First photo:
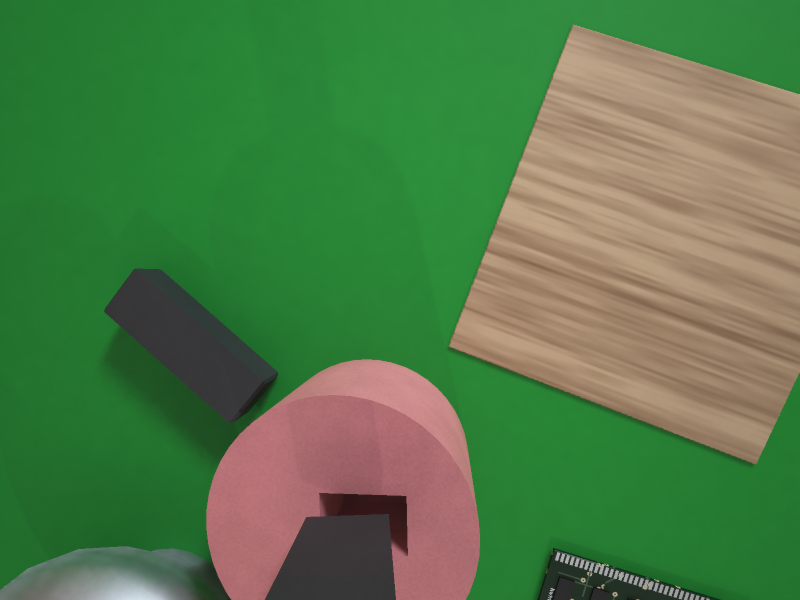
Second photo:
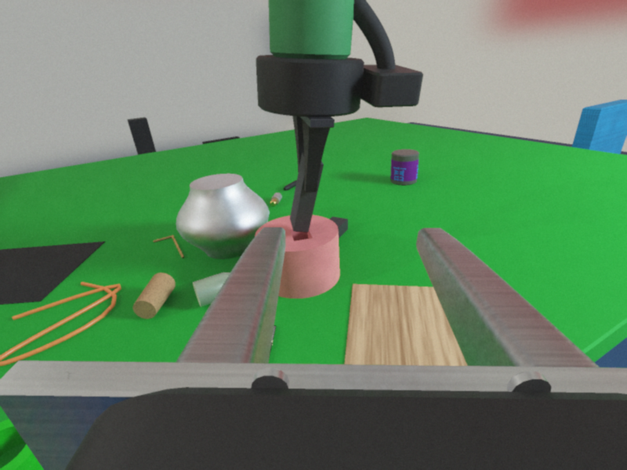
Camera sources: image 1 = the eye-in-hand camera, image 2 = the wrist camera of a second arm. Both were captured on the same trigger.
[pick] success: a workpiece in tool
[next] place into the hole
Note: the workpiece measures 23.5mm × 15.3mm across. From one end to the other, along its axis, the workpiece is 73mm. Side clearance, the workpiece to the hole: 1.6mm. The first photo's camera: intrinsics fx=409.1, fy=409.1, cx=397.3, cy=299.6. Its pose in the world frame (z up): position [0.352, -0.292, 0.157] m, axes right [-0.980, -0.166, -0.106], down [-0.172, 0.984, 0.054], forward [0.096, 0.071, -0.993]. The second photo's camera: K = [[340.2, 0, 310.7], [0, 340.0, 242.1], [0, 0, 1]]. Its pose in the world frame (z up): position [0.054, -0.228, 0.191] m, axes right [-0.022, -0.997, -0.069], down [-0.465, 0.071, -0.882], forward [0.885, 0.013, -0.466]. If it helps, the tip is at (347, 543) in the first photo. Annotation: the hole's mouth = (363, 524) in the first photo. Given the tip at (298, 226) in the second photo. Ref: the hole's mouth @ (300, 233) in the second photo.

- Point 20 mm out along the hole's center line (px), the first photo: (348, 571)
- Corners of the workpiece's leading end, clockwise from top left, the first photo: (311, 519), (384, 517), (385, 566), (310, 569)
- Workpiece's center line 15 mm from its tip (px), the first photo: (343, 567)
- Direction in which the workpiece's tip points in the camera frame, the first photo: [-0.05, 0.18, 0.98]
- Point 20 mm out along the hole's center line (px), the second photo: (299, 215)
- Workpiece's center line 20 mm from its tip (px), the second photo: (302, 208)
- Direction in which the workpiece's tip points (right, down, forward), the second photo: [-0.19, 0.81, 0.55]
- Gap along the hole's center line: 7.5 mm
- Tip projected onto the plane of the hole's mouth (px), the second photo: (299, 232)
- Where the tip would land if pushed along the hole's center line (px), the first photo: (353, 527)

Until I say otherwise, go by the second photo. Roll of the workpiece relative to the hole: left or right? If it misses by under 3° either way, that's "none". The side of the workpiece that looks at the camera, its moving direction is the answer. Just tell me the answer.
none

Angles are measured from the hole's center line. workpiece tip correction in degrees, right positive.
14.6

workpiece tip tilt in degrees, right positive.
-14.6

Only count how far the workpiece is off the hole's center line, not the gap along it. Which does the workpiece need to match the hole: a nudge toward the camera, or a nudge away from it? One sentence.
It needs a nudge toward the camera.

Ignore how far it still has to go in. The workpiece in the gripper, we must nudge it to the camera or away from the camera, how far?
To the camera, 2.9 mm.

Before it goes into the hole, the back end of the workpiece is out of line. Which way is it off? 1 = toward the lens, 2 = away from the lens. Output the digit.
1

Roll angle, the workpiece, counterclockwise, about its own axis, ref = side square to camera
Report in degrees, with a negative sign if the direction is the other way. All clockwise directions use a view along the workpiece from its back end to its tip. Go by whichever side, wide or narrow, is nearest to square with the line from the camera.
16.1
